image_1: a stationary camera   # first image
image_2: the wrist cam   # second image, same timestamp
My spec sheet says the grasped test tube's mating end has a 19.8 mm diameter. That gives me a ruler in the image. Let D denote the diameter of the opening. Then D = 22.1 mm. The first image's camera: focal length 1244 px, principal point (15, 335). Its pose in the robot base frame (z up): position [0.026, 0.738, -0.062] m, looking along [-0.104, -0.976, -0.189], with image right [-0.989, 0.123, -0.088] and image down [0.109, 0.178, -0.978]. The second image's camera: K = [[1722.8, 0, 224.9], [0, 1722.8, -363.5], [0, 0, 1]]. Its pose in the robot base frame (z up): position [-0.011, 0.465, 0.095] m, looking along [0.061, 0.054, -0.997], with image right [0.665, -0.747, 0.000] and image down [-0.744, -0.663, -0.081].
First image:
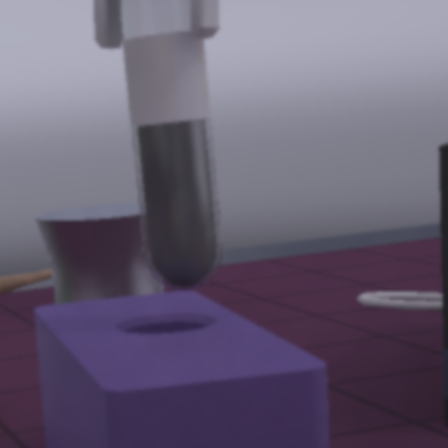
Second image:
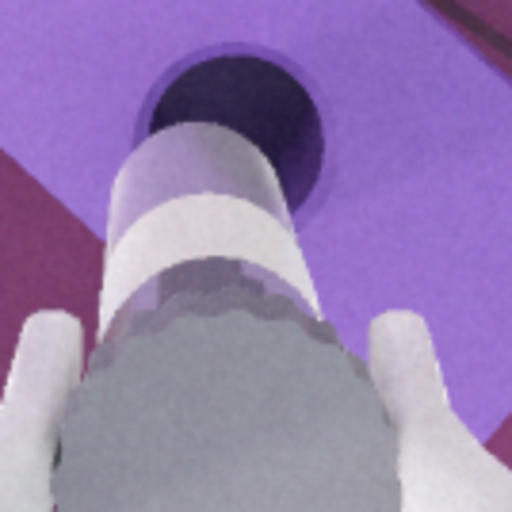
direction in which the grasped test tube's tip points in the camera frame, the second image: [-0.05, 0.07, 1.00]

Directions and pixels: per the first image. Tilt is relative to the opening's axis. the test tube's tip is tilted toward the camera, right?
yes

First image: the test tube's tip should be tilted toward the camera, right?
no
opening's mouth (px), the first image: (165, 323)
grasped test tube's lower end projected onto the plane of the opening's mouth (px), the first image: (189, 321)
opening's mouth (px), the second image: (235, 147)
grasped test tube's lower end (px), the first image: (187, 288)

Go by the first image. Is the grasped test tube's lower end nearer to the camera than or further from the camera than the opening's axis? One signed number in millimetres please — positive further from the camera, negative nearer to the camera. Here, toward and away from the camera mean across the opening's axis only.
-0.1
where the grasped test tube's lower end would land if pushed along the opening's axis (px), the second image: (195, 175)
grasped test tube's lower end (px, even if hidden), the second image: (194, 191)
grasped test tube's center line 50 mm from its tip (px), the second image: (209, 329)
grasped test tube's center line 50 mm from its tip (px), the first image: (167, 88)
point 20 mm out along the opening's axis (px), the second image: (236, 186)
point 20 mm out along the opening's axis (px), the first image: (160, 245)

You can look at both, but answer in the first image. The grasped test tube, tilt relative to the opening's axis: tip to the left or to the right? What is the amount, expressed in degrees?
right, 1.9°

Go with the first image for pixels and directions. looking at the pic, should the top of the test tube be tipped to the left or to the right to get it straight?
right

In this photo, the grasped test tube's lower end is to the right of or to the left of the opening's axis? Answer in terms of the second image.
left

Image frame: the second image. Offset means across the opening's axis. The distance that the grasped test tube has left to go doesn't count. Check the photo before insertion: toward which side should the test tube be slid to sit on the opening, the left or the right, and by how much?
The right, 5.0 mm
